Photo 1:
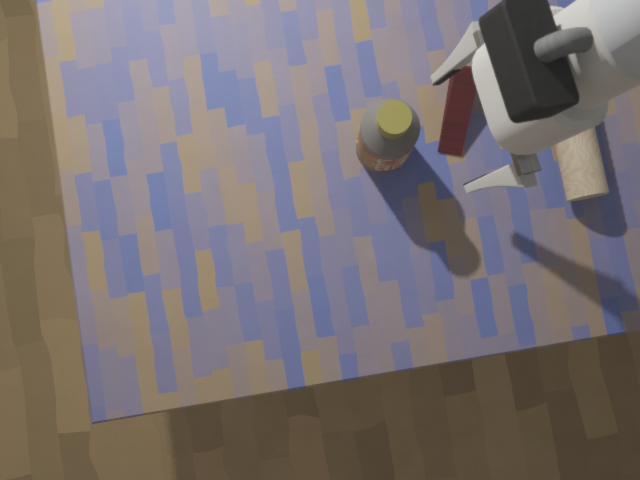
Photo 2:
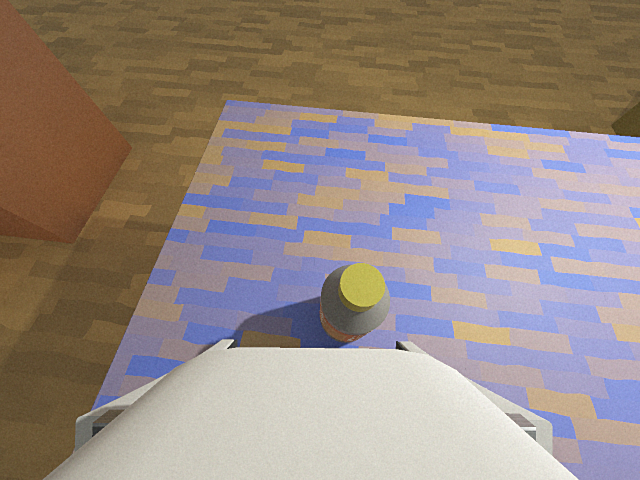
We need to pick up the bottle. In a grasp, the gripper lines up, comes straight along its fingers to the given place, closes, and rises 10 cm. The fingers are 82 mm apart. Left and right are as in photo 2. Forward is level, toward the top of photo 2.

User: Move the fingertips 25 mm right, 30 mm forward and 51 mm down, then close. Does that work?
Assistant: Yes
